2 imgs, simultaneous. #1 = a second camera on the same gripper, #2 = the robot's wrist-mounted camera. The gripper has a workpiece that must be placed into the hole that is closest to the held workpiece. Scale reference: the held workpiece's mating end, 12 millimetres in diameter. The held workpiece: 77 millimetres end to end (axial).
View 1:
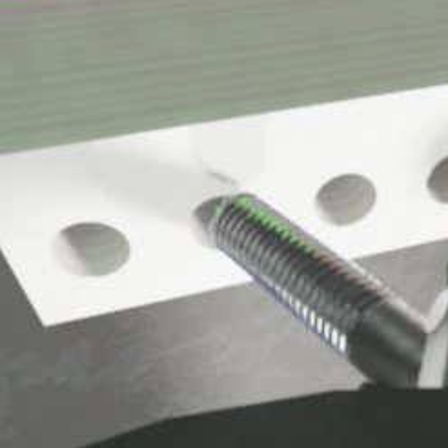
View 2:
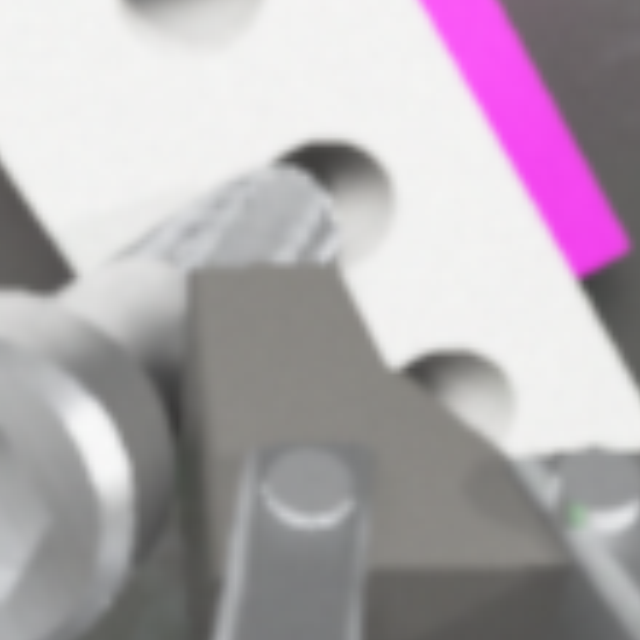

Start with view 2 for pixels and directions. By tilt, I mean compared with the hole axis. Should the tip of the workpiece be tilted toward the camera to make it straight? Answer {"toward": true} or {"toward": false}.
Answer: {"toward": true}

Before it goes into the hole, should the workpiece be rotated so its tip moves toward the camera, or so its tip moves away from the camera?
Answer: It should be rotated so its tip moves toward the camera.

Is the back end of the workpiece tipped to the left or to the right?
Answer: left

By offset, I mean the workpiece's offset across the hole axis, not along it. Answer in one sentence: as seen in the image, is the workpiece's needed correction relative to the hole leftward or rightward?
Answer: Its needed correction is rightward.

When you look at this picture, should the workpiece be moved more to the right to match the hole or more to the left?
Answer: right
